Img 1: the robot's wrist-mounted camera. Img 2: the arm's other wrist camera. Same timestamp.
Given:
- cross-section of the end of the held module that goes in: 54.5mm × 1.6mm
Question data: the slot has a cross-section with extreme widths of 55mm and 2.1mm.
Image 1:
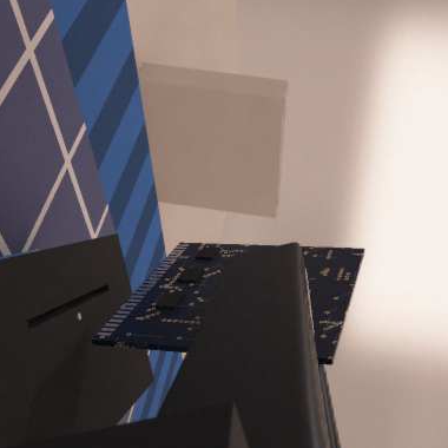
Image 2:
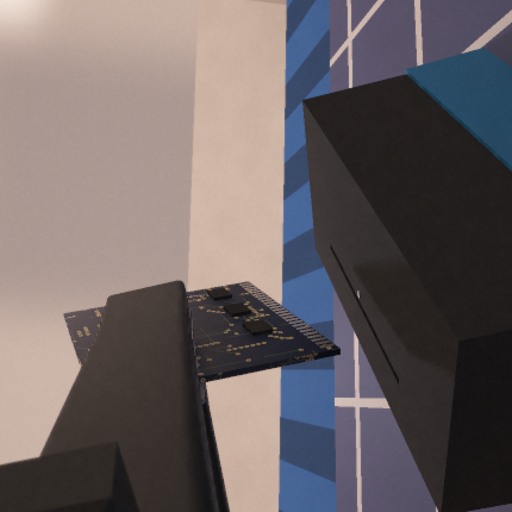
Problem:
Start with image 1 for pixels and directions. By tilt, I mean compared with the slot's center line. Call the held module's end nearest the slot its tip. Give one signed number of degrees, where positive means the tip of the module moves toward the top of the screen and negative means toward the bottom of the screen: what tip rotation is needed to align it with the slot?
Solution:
-14

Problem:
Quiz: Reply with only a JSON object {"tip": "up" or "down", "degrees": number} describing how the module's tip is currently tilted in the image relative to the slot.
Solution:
{"tip": "up", "degrees": 14}

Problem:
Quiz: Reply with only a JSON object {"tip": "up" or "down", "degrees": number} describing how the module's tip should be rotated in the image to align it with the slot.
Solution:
{"tip": "down", "degrees": 14}

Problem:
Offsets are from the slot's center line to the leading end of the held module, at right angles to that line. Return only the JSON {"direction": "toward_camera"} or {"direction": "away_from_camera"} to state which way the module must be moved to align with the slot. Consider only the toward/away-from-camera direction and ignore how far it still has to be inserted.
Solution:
{"direction": "toward_camera"}

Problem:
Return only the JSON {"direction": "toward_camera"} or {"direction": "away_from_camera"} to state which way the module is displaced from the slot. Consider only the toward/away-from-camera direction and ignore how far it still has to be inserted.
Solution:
{"direction": "away_from_camera"}

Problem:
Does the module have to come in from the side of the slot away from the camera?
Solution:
Yes

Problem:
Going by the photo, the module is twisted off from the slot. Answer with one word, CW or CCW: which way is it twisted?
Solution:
CCW

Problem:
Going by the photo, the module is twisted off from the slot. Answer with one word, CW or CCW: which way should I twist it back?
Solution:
CW

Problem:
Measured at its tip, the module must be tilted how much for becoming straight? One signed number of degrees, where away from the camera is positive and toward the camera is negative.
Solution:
-11°
